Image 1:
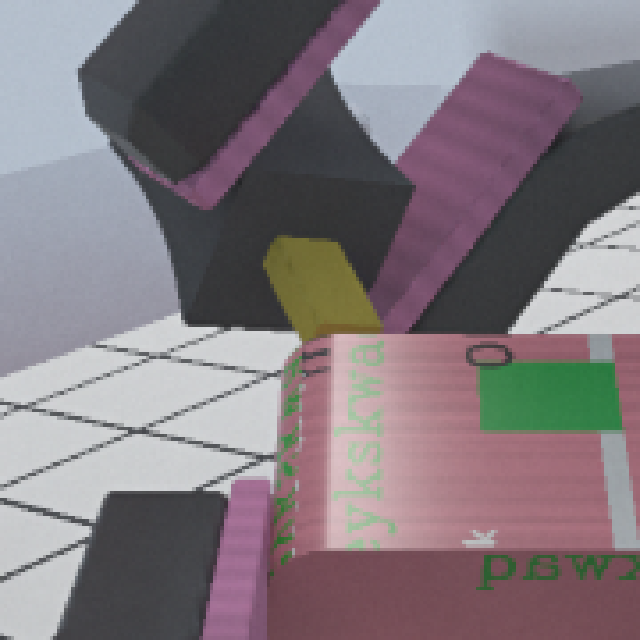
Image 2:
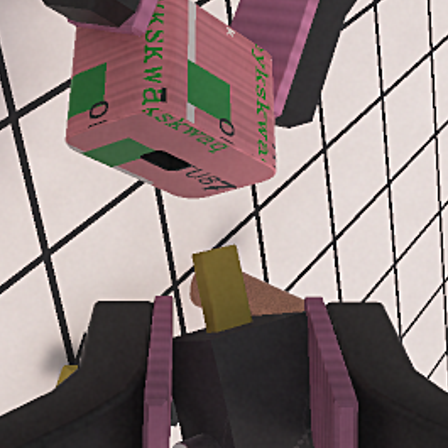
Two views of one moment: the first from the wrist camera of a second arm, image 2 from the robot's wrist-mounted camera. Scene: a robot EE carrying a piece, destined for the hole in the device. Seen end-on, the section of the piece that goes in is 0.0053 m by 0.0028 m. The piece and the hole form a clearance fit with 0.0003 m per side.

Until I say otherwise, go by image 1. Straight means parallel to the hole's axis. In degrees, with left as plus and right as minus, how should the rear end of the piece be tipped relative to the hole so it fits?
-21°
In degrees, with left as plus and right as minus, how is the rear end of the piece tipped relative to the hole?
+21°
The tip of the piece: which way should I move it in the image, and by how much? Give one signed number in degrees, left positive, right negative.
21°
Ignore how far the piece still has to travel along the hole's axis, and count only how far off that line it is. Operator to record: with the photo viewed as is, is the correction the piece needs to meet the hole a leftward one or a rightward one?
Rightward
